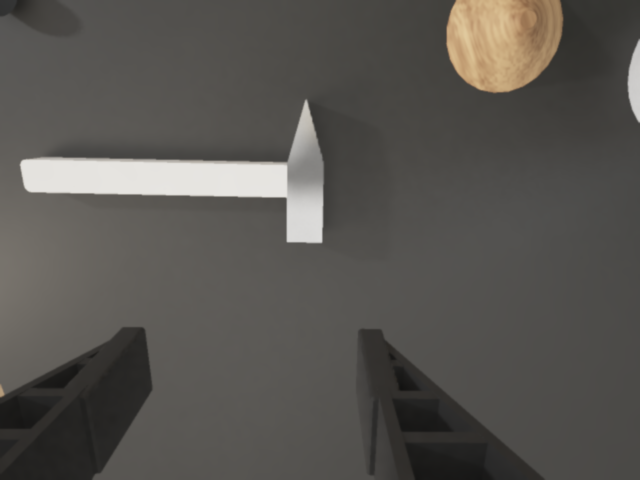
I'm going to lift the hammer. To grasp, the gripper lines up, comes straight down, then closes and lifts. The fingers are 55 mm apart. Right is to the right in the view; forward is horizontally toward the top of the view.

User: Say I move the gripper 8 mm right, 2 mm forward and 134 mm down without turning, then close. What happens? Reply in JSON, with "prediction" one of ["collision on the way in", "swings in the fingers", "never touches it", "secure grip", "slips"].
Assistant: {"prediction": "never touches it"}

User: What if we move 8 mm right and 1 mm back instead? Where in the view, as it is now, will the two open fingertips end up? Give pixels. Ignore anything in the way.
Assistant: [180, 361] and [386, 363]

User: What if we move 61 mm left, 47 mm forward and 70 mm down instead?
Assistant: [52, 156] and [191, 157]
